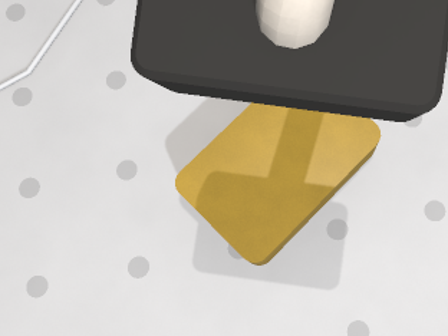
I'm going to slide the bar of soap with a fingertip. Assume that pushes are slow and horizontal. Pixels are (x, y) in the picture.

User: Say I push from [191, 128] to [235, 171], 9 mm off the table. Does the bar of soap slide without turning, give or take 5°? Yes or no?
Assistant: No
